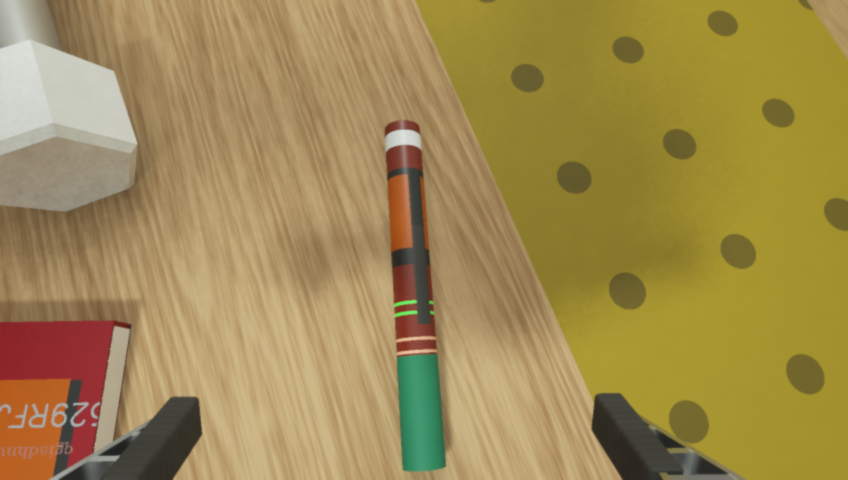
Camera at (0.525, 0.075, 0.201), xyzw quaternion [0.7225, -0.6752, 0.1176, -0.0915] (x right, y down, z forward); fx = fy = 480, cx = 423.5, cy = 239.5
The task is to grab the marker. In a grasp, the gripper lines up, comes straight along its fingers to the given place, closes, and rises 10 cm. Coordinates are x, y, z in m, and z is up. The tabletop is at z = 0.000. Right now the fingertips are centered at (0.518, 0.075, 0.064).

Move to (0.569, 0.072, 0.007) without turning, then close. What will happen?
It's held firmly, and lifts cleanly.
